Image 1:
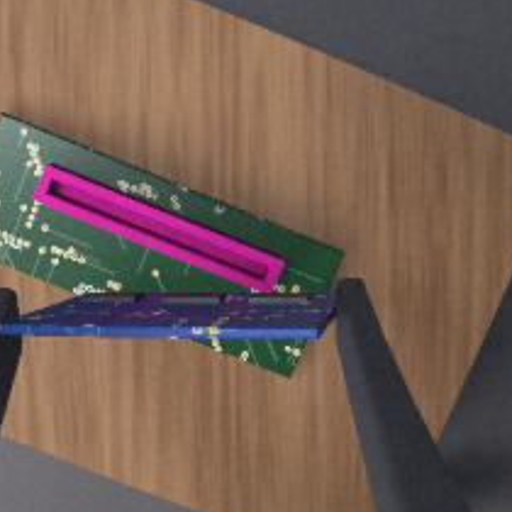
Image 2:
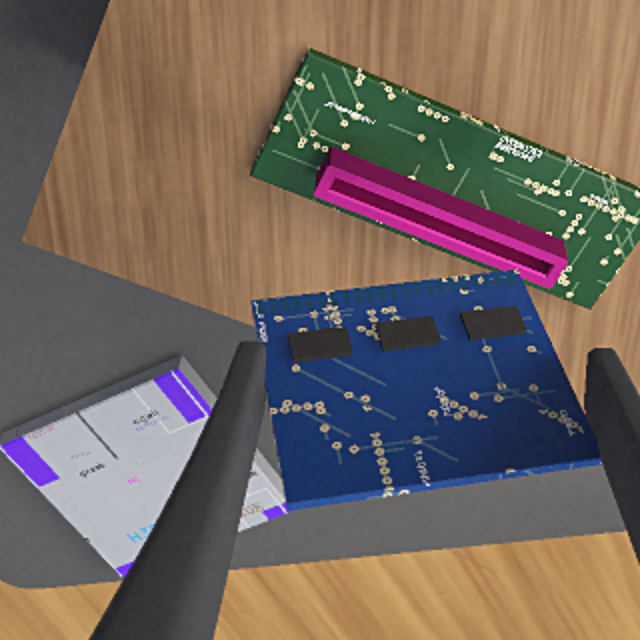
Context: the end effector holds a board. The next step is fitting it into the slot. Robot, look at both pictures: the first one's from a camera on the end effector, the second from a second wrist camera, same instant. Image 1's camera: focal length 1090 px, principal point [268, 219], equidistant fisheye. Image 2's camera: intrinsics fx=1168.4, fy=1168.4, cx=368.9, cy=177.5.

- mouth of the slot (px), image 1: [158, 230]
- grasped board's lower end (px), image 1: [215, 297]
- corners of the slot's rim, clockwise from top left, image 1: [52, 180], [269, 268], [264, 280], [47, 193]
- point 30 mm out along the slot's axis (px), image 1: [150, 254]
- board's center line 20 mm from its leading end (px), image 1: [188, 311]
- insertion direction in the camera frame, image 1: [-0.05, -0.12, 0.99]
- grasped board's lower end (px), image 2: [386, 287]
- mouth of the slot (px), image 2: [443, 228]
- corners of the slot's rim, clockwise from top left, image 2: [335, 179], [552, 265], [545, 276], [329, 190]
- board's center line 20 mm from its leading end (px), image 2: [413, 372]
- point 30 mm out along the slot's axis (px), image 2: [449, 325]
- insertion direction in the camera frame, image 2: [0.02, -0.51, 0.86]
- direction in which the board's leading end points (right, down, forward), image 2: [-0.20, -0.58, 0.79]
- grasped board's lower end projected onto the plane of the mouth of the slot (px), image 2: [387, 193]
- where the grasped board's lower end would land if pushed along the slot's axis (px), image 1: [214, 267]

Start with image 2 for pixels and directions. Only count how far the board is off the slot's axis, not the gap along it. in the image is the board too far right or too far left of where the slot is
too far left

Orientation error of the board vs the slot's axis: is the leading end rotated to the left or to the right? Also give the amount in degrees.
12 degrees left

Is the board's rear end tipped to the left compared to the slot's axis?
no

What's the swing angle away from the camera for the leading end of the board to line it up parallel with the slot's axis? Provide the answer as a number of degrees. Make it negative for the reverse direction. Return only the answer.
6

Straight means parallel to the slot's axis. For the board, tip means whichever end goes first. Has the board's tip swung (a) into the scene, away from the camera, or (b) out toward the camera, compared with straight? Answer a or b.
b

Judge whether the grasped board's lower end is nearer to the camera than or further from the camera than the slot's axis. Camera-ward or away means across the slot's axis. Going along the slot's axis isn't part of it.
nearer

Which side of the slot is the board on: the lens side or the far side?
the lens side

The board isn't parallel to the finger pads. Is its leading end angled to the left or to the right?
left

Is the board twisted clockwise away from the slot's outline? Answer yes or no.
No

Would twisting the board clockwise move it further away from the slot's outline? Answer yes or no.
No

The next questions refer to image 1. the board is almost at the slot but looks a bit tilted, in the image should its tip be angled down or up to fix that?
its tip should be angled up.

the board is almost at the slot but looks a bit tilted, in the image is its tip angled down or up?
its tip is angled down.

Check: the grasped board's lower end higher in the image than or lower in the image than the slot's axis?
lower

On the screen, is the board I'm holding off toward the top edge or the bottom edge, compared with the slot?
bottom
